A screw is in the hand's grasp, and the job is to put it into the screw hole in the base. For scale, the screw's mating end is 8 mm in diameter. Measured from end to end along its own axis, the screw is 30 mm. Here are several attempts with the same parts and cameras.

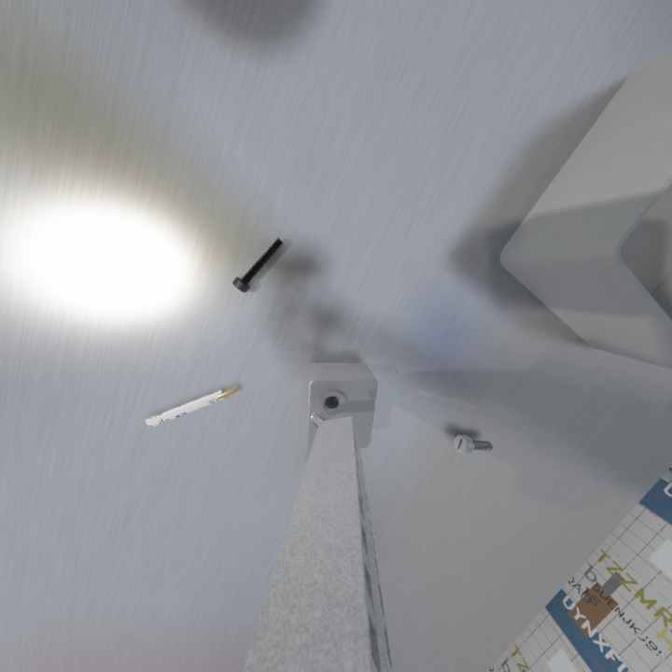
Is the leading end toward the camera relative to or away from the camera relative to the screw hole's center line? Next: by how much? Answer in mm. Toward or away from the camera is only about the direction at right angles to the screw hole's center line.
Away, 0.7 mm
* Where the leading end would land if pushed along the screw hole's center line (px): [316, 408]
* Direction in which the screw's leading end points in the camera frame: [-0.46, -0.10, 0.88]

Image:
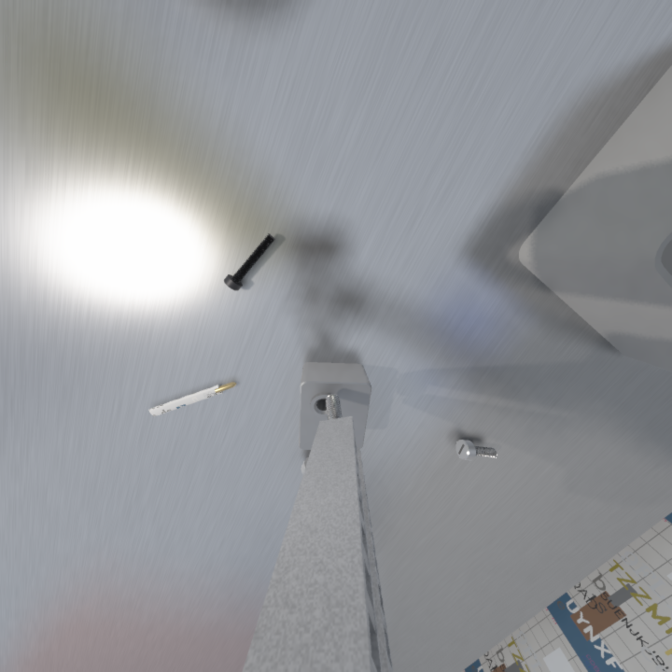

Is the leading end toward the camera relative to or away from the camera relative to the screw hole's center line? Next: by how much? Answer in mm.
Toward, 8.1 mm

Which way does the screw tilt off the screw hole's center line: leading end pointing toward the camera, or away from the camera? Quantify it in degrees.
Toward, 9 degrees
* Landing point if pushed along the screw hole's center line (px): [332, 394]
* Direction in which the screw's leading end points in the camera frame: [-0.10, -0.49, 0.86]

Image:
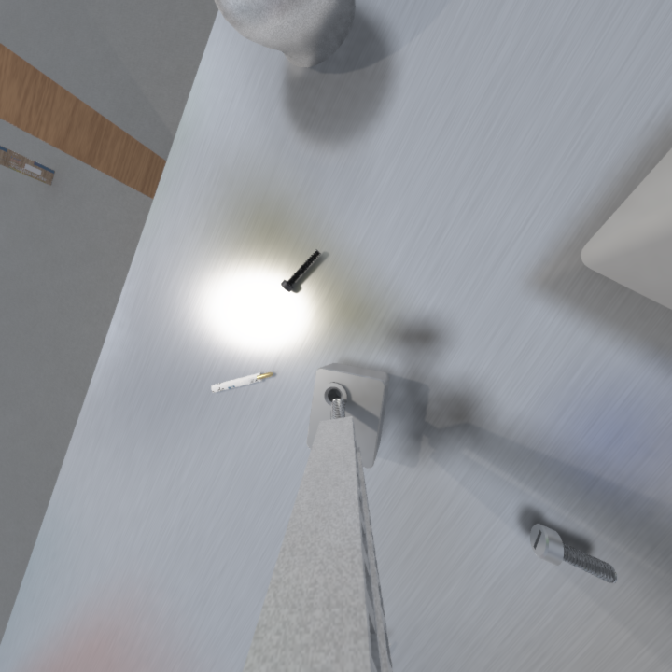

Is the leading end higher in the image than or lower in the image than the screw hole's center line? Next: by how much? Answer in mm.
Lower, 3.4 mm

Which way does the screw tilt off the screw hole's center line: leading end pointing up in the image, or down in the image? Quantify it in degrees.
Up, 22 degrees
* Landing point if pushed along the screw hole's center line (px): [339, 402]
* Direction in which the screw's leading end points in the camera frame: [0.02, -0.37, 0.93]

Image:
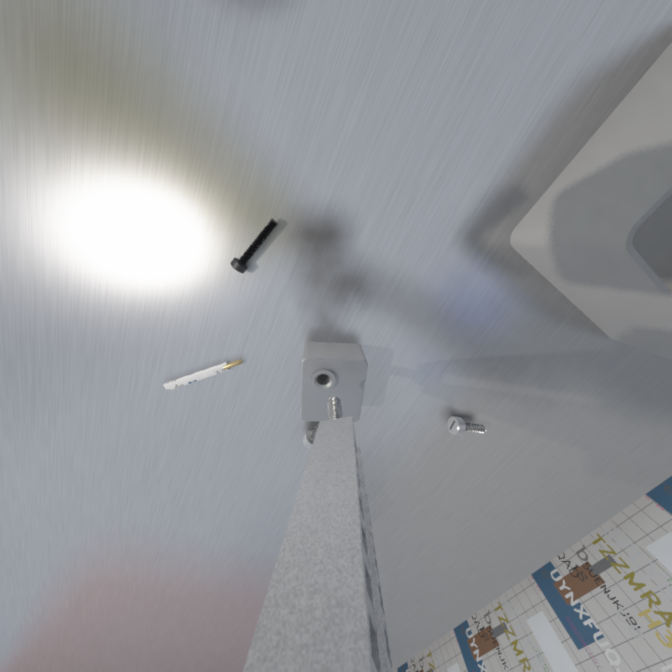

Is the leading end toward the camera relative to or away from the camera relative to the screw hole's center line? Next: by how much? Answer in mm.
Away, 0.7 mm

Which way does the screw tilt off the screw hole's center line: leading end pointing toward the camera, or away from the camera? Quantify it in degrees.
Toward, 3 degrees
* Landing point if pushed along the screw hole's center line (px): [332, 381]
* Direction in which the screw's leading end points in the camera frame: [-0.07, -0.43, 0.90]

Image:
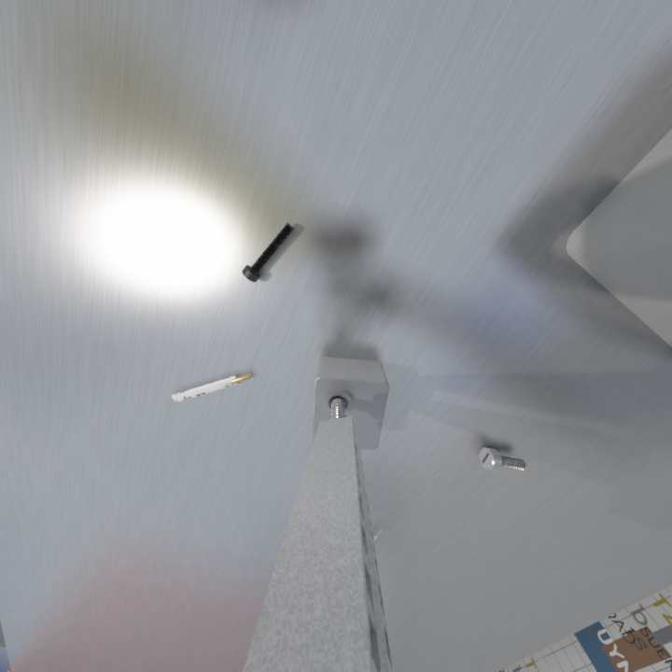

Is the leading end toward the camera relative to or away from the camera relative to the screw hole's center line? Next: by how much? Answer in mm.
0.0 mm

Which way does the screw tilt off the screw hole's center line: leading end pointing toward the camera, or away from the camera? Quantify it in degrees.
0 degrees
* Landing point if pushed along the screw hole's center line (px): [338, 403]
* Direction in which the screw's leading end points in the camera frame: [0.02, -0.37, 0.93]

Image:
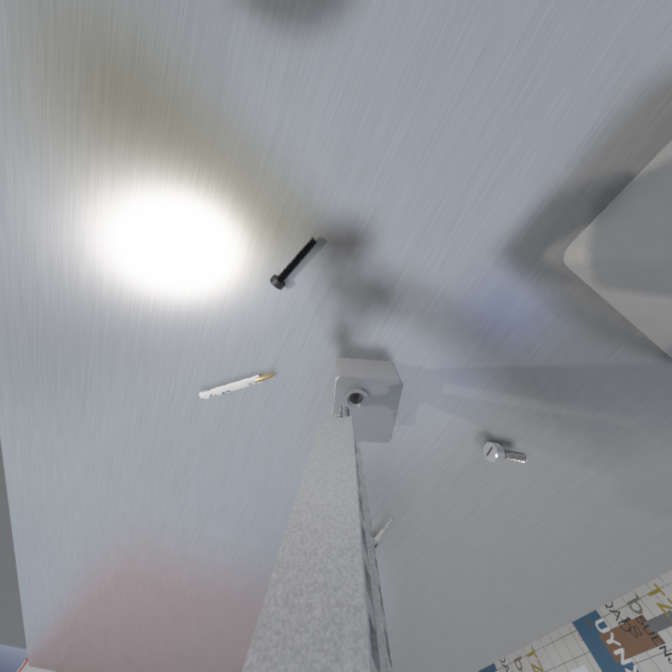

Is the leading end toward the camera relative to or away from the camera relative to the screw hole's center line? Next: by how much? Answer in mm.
Toward, 2.0 mm
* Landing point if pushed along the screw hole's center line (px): [343, 397]
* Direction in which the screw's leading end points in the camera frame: [0.14, -0.19, 0.97]

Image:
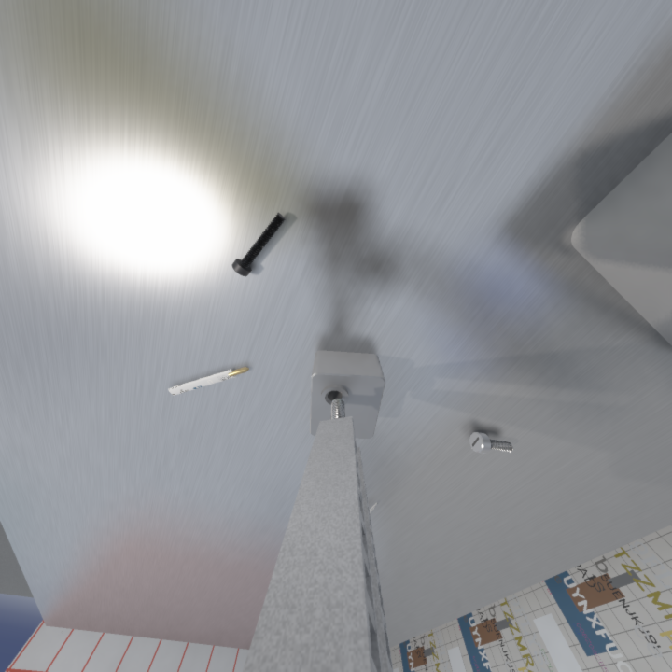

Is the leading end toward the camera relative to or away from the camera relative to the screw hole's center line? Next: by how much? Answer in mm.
Away, 1.6 mm

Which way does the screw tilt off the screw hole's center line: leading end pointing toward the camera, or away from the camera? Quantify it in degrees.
Away, 6 degrees
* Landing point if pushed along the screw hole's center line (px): [338, 400]
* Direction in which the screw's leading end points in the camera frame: [0.02, -0.37, 0.93]

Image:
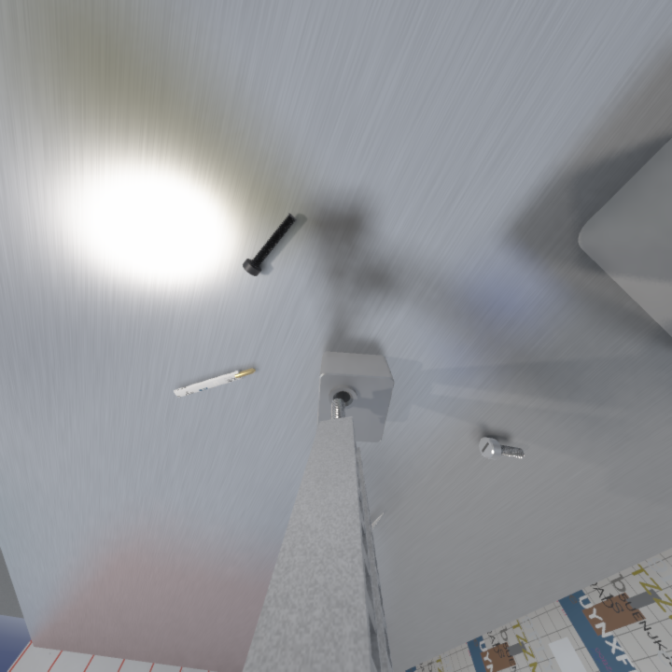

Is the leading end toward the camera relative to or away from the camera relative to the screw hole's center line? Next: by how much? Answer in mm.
Away, 2.5 mm

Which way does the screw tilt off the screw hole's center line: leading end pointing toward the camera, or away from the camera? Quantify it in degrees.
Away, 3 degrees
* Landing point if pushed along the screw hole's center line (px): [338, 402]
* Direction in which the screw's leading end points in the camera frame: [0.02, -0.37, 0.93]
